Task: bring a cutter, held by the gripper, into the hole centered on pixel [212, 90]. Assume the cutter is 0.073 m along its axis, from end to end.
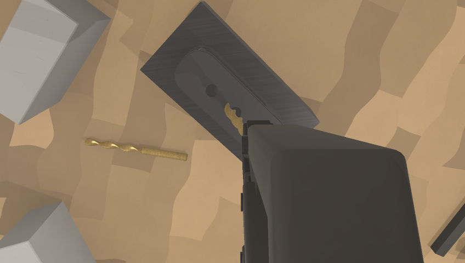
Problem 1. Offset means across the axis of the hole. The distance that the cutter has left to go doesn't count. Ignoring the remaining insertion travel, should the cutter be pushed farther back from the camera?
No.

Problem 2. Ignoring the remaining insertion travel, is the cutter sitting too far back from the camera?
Yes.

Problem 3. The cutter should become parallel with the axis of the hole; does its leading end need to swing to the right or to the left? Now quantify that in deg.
Right, 13°

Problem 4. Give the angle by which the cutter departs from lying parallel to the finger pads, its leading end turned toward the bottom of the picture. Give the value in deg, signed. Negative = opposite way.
0

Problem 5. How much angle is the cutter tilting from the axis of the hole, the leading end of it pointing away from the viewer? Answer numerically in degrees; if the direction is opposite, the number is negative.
2
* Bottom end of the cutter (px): [226, 107]
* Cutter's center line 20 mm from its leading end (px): [235, 118]
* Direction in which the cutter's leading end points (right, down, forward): [-0.23, -0.33, 0.91]

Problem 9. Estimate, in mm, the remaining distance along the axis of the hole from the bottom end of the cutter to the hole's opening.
Unclear when looking along the axis: about 0 to 16 mm. A look from the side would help.
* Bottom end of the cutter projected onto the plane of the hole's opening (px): [227, 106]
